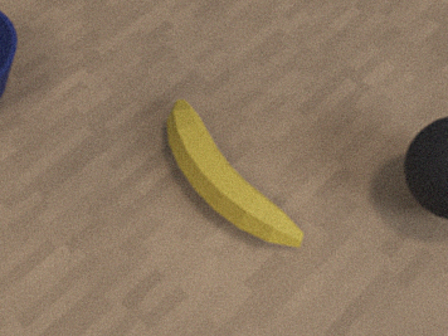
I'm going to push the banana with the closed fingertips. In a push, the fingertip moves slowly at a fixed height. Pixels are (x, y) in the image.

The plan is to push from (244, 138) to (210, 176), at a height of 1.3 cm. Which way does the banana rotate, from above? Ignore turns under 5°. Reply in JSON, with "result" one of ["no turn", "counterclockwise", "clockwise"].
{"result": "counterclockwise"}
